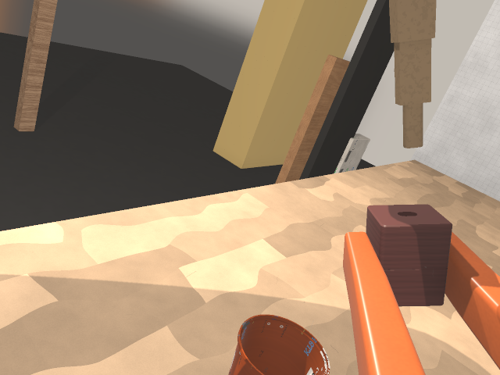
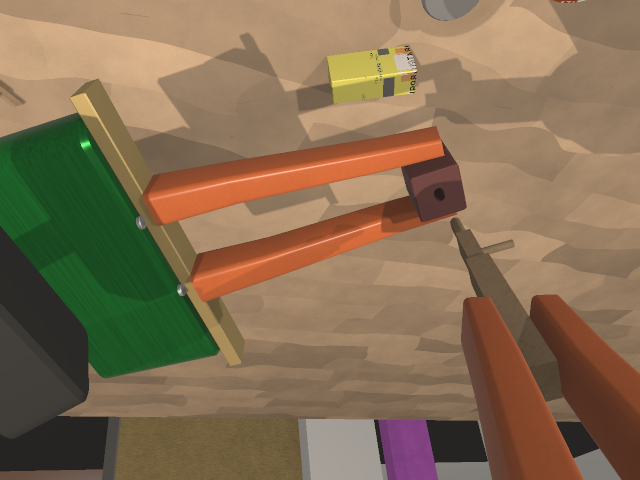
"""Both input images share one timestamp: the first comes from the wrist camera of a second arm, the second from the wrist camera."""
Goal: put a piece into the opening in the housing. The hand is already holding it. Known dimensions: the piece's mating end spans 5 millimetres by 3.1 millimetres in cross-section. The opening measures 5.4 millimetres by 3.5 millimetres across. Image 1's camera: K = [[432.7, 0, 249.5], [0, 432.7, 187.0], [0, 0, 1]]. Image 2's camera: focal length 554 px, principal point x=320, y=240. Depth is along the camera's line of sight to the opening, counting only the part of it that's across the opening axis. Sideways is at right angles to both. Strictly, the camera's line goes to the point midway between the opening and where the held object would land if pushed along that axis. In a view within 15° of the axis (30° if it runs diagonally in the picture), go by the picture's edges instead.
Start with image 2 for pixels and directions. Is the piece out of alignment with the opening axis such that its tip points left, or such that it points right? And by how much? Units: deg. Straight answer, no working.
0.0 degrees
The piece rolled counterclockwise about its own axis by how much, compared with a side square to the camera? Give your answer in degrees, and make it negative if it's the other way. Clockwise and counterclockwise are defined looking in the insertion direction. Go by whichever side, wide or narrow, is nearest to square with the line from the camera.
-12.7
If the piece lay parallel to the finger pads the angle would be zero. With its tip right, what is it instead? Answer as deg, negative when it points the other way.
-1.8
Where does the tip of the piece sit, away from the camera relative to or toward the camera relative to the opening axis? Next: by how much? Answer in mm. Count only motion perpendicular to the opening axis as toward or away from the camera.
0 mm
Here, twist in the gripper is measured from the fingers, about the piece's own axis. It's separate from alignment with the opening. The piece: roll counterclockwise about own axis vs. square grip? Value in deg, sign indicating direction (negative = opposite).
15.7
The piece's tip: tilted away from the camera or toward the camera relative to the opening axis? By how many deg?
Away, 5.6 degrees
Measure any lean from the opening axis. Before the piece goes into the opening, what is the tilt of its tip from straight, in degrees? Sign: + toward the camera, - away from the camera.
-5.6°
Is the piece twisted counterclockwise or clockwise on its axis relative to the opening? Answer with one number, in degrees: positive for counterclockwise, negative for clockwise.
0.0
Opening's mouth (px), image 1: x=407, y=213
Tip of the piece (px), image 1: x=413, y=146
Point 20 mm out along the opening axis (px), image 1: x=413, y=142
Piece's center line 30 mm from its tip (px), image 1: x=412, y=26
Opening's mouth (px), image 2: x=439, y=194
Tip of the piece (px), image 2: x=455, y=223
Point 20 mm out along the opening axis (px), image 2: x=456, y=225
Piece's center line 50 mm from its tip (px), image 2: x=507, y=321
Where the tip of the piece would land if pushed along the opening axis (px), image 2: x=439, y=194
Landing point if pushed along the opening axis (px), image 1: x=407, y=213
